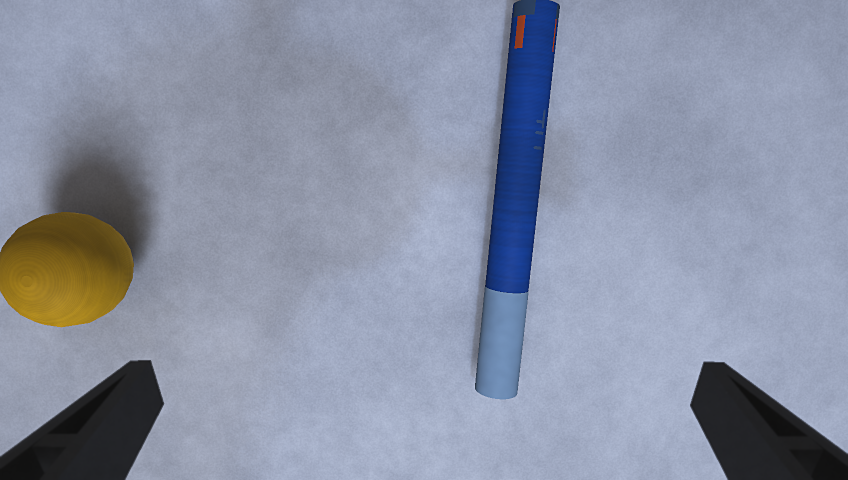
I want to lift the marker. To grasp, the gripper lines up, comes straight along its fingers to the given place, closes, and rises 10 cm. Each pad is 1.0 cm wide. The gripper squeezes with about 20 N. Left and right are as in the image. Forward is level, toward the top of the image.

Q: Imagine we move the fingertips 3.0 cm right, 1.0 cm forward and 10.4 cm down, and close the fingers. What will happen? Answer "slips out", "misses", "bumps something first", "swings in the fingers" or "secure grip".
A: secure grip

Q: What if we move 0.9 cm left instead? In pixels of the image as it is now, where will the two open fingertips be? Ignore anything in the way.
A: [105, 382] and [643, 384]

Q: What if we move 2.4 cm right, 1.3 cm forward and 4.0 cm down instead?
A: [329, 270] and [718, 271]
